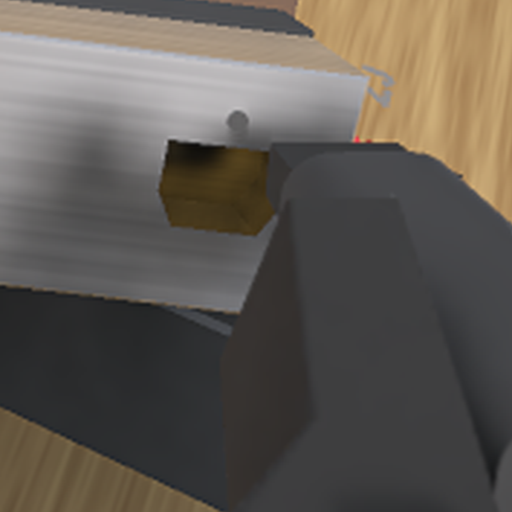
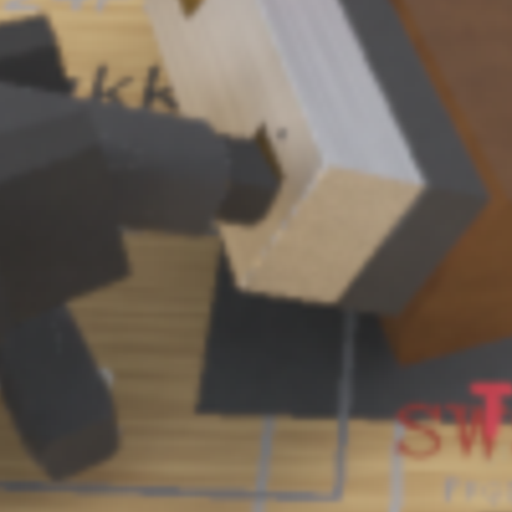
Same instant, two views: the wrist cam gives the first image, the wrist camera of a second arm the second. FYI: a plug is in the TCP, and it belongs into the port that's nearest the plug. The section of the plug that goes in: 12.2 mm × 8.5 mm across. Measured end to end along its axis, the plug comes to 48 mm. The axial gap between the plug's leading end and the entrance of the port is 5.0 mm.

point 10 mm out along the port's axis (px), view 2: (202, 157)

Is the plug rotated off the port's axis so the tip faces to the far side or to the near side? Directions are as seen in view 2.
near side

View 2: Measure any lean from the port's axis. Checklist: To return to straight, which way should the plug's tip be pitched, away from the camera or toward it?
The tip should be pitched 2° away from the camera.
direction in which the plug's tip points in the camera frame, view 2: [0.83, 0.14, 0.54]
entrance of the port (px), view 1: (222, 189)
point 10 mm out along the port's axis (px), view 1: (250, 227)
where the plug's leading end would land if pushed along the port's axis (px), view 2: (286, 192)
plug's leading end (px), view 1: (328, 183)

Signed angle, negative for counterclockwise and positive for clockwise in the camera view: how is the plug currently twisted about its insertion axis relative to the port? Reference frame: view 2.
-8°

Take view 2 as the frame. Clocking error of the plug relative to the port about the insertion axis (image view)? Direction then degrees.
CCW 8 deg
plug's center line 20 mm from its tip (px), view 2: (130, 167)

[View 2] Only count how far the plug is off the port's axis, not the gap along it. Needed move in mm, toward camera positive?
-8.8 mm

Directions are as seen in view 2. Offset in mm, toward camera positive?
8.8 mm

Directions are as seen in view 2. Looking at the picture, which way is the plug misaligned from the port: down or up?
Down

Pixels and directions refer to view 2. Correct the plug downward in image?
No
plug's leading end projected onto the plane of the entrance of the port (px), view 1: (311, 166)
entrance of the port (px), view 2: (259, 169)
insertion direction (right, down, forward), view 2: [0.81, 0.18, 0.56]
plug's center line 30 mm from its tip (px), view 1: (466, 343)
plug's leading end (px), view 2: (257, 187)

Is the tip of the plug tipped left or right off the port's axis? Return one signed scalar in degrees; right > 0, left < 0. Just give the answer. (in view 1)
0

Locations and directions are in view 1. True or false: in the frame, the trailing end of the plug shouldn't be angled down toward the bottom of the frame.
True

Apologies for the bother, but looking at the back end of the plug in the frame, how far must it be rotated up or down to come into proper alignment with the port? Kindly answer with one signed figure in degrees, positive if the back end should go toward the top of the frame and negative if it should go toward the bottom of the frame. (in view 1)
+3°

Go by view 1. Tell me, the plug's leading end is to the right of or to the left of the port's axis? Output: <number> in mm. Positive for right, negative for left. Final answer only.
+8.8

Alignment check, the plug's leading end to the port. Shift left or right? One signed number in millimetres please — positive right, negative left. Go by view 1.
-8.8
